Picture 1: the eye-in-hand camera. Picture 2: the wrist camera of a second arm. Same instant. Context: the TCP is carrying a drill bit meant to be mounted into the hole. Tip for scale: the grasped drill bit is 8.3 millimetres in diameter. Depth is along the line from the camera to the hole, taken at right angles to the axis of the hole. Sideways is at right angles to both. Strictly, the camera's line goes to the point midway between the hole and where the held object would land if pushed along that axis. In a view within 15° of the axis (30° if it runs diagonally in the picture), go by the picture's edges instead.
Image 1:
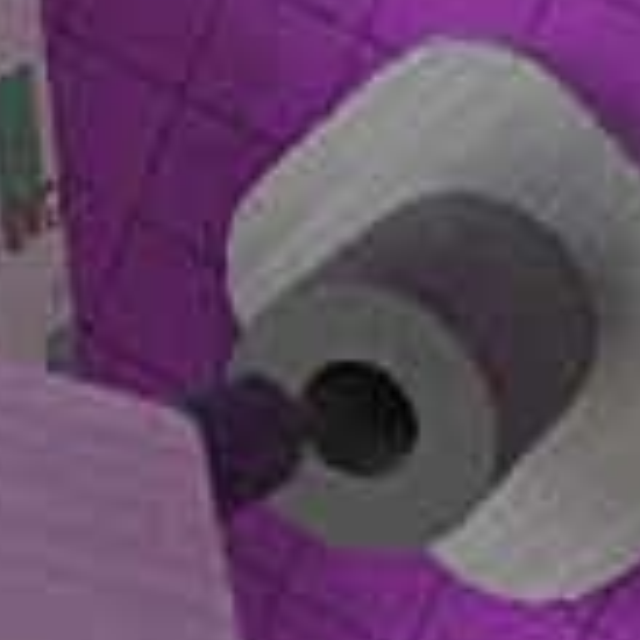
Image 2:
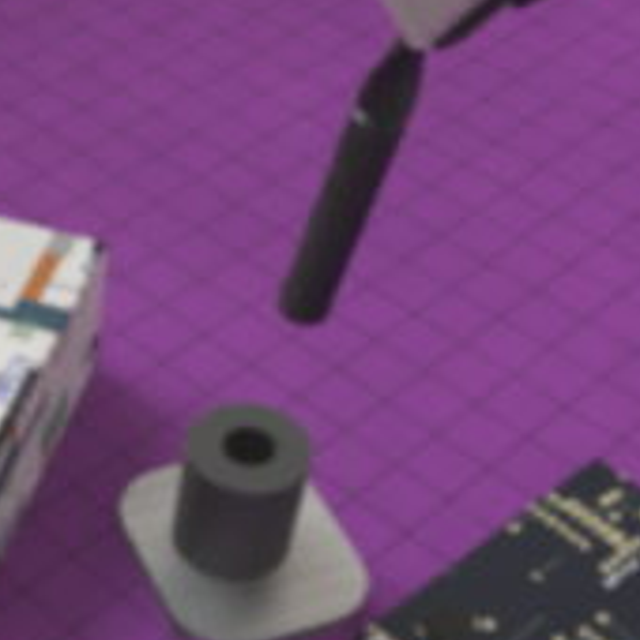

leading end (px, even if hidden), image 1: (250, 432)
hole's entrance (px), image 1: (357, 419)
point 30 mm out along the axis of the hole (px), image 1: (186, 577)
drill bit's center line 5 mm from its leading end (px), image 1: (228, 445)
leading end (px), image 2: (299, 314)
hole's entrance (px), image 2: (249, 446)
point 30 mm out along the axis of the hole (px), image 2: (277, 312)
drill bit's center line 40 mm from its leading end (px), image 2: (394, 80)
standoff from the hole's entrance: 23.7 mm
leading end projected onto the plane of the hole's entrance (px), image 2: (276, 418)
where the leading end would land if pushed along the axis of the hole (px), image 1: (382, 318)
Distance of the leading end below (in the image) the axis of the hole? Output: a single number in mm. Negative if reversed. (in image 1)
-4.3
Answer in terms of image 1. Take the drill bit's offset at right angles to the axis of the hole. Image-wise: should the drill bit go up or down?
Down
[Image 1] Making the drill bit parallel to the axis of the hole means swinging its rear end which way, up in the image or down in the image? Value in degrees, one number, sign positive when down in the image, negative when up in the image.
4
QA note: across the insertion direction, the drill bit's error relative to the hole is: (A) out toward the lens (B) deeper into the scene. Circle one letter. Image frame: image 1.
A
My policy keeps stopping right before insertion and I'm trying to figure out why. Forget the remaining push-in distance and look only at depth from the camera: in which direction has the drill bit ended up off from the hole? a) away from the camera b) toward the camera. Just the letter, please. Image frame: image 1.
b
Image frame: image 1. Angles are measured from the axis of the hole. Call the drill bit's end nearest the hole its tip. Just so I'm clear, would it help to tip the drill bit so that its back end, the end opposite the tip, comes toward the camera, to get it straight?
No
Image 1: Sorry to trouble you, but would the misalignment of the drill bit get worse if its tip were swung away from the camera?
Yes
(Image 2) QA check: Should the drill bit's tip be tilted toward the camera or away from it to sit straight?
The tip should be tilted 11° away from the camera.
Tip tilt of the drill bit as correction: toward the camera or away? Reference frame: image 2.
As correction, the tip should be tilted 11° away from the camera.
